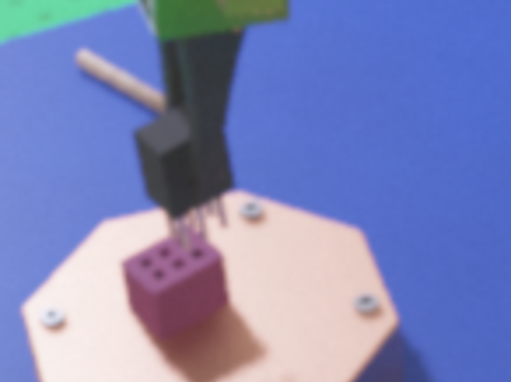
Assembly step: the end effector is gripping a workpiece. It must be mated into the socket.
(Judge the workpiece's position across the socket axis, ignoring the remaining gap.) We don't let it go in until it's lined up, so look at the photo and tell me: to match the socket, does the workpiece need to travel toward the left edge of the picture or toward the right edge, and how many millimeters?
Toward the left edge, 6.7 mm

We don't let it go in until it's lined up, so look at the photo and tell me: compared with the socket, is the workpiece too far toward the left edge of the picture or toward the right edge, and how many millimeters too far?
Toward the right edge, 6.7 mm

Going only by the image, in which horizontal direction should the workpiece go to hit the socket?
Leftward

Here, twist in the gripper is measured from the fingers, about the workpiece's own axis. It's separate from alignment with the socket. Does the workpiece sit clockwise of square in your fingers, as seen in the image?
No

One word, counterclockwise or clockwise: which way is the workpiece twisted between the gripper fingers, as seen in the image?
counterclockwise

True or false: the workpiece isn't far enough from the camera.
True

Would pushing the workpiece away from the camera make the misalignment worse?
No
